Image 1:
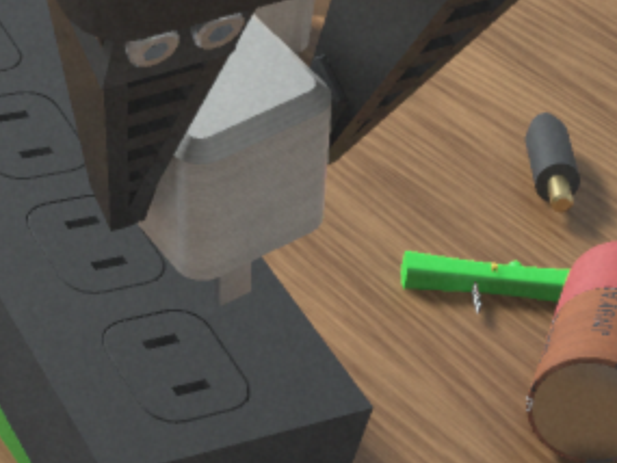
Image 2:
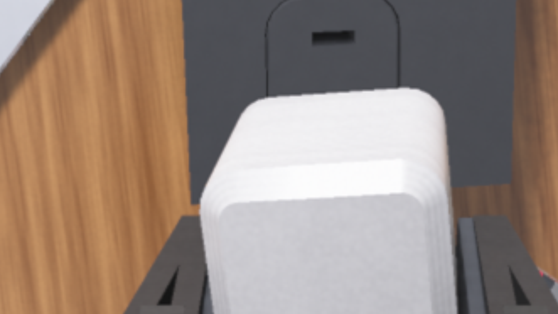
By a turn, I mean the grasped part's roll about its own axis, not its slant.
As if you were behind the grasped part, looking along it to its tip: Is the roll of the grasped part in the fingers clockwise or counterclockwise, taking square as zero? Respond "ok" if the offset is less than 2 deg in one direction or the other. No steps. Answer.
counterclockwise
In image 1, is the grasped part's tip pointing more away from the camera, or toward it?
away
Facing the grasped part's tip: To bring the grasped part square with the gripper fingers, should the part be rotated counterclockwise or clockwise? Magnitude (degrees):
6 deg counterclockwise
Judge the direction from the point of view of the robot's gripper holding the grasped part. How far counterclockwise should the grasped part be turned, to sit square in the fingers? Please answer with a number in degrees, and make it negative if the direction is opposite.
-6
